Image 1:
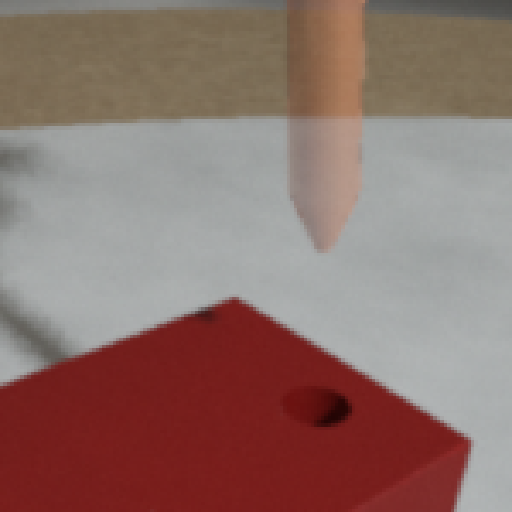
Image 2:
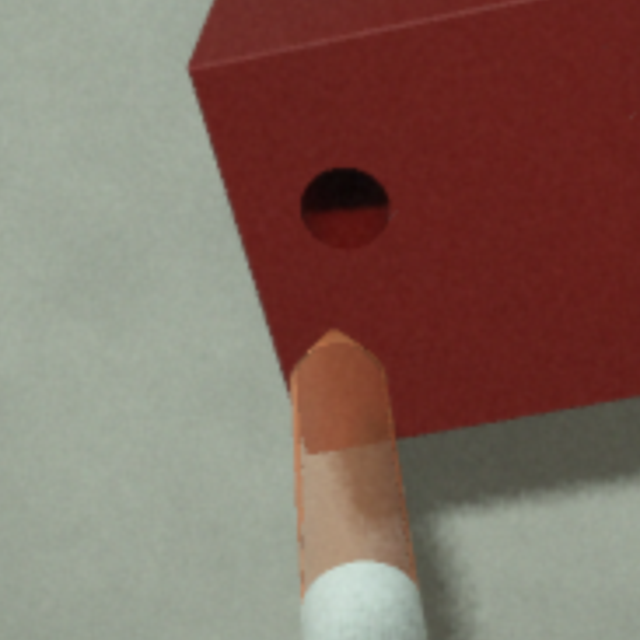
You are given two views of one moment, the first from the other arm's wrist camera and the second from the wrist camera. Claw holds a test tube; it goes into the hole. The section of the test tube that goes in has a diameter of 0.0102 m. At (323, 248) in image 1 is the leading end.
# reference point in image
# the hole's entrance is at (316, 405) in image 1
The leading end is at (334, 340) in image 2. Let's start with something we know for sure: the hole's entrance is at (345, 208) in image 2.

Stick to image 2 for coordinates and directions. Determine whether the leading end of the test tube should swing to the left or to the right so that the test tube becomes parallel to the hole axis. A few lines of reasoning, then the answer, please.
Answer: Leading end at (334, 340)
30 mm back along its center line: (350, 502)
If it were straight, that would be at (317, 503)
The difference has a component of 33.2 px to the right
At about 10.68 px/mm, that's 33.2 / 10.68 = 3.1 mm
Its rear end leans asin(3.1 / 30) = 6° that way, so its leading end points to the left
Final answer: Right
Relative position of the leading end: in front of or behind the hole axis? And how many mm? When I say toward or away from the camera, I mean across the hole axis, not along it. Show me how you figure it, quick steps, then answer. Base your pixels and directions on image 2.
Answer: Image 2: leading end at (334, 340), hole at (345, 208)
Image 1: leading end at (323, 248), hole at (316, 405)
Let g be the gap along the axis, d the offset away from image 2's camera, and s the offset to the right in image 2
s ≈ 0.3 mm
In image 2 it looks 14.6 mm out along the axis: 0.43 g + 0.9 d = 14.6
In image 1 it looks 23.5 mm out along the axis: 0.82 g + 0.49 d - 0.29 s = 23.5
Solving: g = 26.7 mm, d = 3.5 mm
Final answer: 3.5 mm behind
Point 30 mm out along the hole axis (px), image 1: (337, 237)
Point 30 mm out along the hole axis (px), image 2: (332, 328)
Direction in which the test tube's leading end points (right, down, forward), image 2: [-0.11, -0.51, 0.85]
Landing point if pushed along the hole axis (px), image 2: (345, 233)
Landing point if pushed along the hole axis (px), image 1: (305, 394)
